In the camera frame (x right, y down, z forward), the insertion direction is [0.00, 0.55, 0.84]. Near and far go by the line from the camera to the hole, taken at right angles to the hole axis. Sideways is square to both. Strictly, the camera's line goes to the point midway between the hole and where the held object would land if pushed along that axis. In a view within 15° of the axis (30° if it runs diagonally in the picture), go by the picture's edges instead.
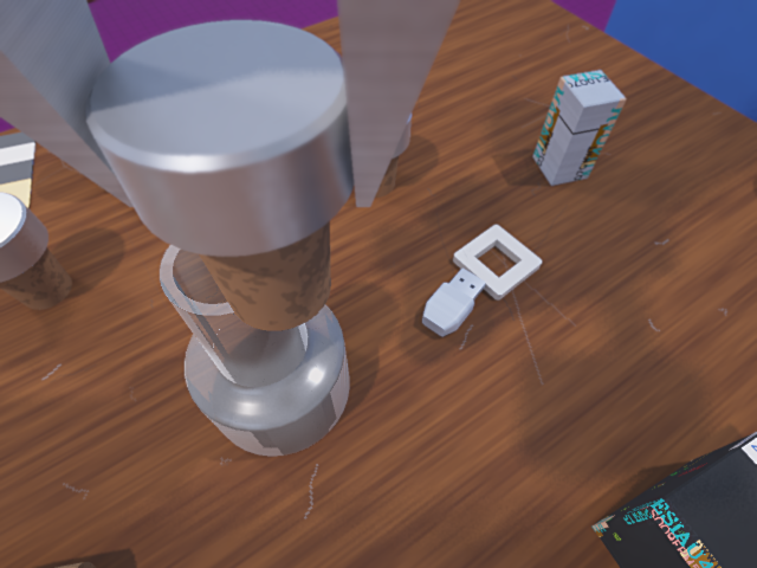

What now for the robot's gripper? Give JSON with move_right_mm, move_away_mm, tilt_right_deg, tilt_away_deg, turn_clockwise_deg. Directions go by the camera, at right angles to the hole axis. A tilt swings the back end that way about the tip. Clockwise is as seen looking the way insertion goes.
{"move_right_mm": -9.2, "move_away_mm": 22.8, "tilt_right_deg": -1, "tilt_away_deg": -3, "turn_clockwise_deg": 0}
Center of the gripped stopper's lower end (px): (280, 287)
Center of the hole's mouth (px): (222, 261)
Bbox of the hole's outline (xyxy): [172, 224, 272, 303]
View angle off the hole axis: 40°
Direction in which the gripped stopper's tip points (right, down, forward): [0.00, 0.60, 0.80]
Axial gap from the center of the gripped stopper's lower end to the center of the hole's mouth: 1.41 cm
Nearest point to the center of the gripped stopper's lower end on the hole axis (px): (204, 223)
